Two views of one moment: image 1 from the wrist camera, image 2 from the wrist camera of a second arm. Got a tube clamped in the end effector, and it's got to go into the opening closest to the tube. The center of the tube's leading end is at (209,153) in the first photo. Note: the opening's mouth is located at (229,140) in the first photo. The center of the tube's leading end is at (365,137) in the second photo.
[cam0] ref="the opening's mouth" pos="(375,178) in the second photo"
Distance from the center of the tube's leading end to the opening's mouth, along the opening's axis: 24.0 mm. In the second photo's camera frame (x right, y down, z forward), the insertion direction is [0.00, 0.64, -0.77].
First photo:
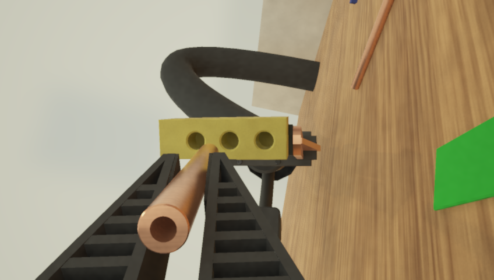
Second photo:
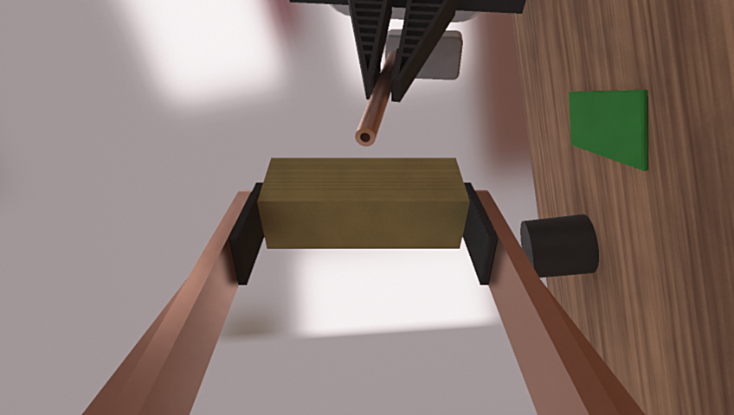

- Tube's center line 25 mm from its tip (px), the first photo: (203,163)
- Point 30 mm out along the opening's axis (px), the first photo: (213,148)
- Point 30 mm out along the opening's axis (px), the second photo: (373,136)
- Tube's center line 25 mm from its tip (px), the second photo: (375,109)
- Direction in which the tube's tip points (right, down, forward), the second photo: [-0.19, 0.63, -0.75]
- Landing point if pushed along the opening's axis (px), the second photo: (365,171)
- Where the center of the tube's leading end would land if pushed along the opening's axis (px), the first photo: (222,146)
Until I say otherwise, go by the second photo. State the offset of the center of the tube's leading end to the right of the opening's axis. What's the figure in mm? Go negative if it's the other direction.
-3.4
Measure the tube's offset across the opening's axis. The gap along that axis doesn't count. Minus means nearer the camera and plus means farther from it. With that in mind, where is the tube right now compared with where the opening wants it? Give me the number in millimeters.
-2.9 mm
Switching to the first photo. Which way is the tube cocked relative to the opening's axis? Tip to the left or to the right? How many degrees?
Left, 11 deg
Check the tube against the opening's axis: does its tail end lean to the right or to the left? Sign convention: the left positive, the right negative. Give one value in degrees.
-11
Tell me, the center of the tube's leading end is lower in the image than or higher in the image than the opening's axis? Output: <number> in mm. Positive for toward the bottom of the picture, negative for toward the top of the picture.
2.9
